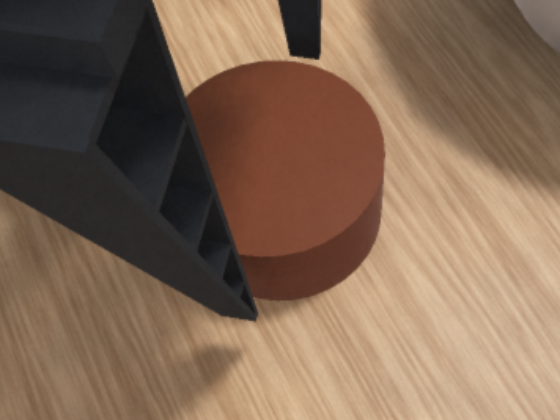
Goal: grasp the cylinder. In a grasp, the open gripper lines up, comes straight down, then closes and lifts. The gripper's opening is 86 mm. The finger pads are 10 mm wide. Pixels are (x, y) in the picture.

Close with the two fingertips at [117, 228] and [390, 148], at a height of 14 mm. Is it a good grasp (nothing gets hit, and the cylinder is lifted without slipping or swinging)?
Yes
